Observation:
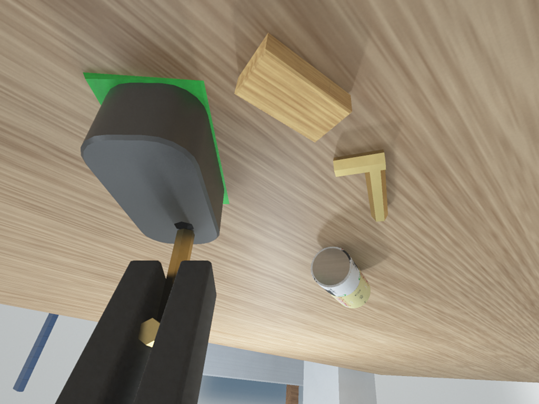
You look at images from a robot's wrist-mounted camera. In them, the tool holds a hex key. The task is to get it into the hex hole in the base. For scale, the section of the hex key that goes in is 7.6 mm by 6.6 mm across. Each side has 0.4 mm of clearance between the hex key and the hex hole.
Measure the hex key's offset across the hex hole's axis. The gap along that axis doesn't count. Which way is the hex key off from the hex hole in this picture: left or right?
right
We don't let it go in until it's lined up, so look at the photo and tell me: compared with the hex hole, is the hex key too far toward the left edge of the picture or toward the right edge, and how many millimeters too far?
Toward the right edge, 1.3 mm
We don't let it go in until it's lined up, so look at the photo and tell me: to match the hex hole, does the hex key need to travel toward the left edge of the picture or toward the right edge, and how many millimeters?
Toward the left edge, 1.3 mm
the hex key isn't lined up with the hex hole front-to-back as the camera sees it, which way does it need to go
forward, toward the camera
